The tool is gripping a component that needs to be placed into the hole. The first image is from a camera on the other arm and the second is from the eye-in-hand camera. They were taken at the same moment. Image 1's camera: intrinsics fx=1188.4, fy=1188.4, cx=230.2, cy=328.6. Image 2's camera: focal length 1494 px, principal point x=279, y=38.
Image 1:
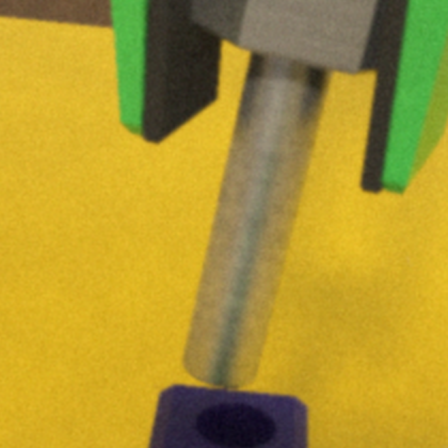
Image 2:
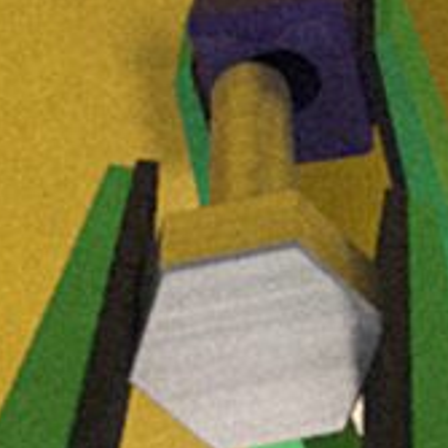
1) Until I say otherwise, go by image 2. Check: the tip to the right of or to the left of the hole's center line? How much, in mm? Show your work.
Tip at x=250, y=96, hole at x=281, y=82
Gap along the axis ≈ 5.4 mm
Pushed straight in, it lands at x=254, y=68
Its miss has a component of 28.3 px to the left
Scale that way ≈ 8.65 px/mm
Offset = 28.3 / 8.65 = 3.3 mm
=> 3.3 mm left
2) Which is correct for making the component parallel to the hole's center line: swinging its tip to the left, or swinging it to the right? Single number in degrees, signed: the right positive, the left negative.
+4
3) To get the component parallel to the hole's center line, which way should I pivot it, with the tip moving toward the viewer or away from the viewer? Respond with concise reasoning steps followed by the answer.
Tip at x=250, y=96
30 mm back along its center line: x=254, y=245
If it were straight, that would be at x=224, y=283
The difference has a component of 37.7 px toward the viewer
At about 7.83 px/mm, that's 37.7 / 7.83 = 4.8 mm
Its back end leans asin(4.8 / 30) = 9° that way, so its tip points away from the viewer
=> Toward
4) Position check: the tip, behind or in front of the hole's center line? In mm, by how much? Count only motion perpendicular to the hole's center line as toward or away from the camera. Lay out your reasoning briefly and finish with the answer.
Image 2: tip at x=250, y=96, hole at x=281, y=82
Image 1: tip at x=218, y=371, hole at x=235, y=425
Let g be the gap along the axis, d the offset away from image 2's camera, and s the offset to the right in image 2
s ≈ -3.3 mm
In image 2 it looks 2.0 mm out along the axis: 0.59 g + 0.81 d + 0.01 s = 2.0
In image 1 it looks 5.8 mm out along the axis: 0.83 g - 0.53 d - 0.18 s = 5.8
Solving: g = 5.4 mm, d = -1.4 mm
=> 1.4 mm in front
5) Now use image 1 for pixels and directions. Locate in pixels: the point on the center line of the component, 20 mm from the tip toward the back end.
x=257, y=207
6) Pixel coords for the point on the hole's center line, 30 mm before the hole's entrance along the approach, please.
x=260, y=183
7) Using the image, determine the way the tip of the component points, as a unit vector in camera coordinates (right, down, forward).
[-0.22, 0.90, 0.38]
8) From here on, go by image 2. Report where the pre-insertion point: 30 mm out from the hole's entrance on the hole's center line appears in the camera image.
x=261, y=259
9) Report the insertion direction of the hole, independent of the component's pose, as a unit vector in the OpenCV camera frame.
[0.07, -0.56, 0.83]
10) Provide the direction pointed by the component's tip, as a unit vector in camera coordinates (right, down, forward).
[-0.03, -0.43, 0.90]
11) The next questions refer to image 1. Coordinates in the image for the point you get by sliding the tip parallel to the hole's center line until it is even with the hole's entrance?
x=214, y=411
